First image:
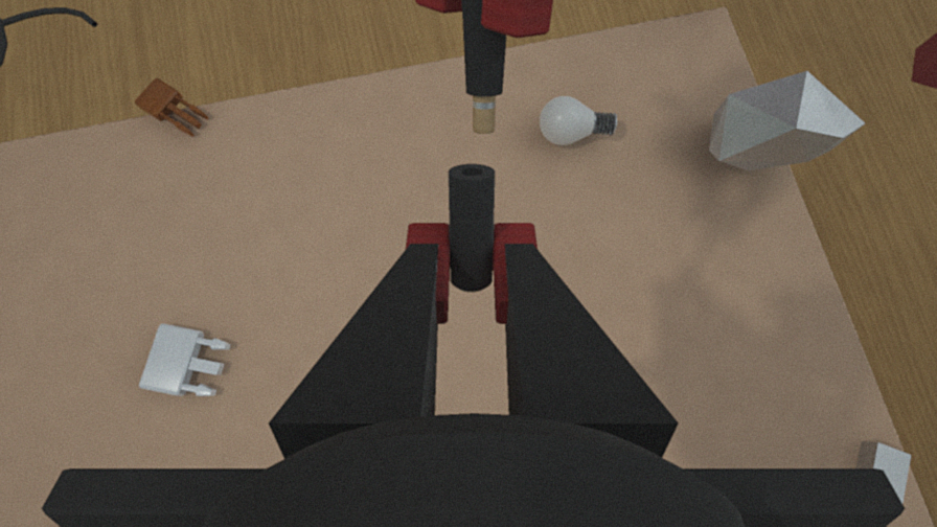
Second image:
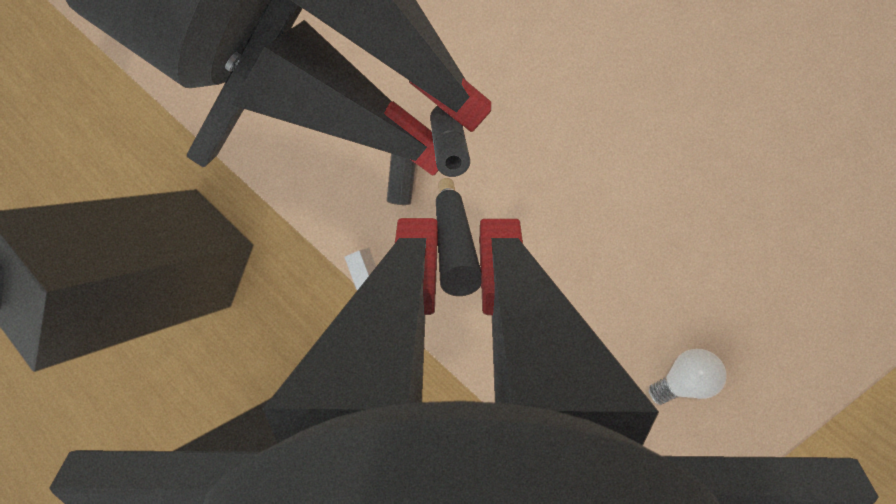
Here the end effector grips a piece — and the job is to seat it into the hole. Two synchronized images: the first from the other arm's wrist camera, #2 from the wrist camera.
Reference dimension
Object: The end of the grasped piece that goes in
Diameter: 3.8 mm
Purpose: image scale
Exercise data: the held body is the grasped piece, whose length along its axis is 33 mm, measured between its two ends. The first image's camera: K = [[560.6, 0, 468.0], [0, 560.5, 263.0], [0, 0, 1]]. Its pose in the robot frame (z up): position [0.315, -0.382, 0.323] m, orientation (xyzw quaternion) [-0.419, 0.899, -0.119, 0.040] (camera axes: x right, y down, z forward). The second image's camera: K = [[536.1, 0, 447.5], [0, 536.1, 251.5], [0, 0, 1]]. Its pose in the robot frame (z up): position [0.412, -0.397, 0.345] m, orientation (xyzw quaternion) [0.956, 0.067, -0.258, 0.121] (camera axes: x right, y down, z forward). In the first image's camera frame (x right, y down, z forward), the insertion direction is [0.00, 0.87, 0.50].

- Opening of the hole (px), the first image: (471,171)
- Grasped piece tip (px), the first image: (483,130)
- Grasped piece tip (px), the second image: (446,184)
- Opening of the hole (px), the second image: (453,162)
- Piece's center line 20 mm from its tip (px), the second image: (454,238)
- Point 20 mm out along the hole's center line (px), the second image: (462,212)
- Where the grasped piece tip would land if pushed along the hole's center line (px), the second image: (443,165)
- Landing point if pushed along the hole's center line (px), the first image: (483,174)

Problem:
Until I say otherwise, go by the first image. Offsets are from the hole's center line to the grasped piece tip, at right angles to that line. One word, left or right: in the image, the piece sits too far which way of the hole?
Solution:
right

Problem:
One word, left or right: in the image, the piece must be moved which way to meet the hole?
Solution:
left

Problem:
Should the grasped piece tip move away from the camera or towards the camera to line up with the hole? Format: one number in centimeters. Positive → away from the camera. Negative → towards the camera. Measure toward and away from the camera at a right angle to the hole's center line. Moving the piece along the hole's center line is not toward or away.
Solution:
0.16

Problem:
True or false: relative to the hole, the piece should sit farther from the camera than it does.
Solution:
True

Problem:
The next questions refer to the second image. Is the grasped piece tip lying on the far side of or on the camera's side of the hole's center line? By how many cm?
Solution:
0.03 cm to the far side
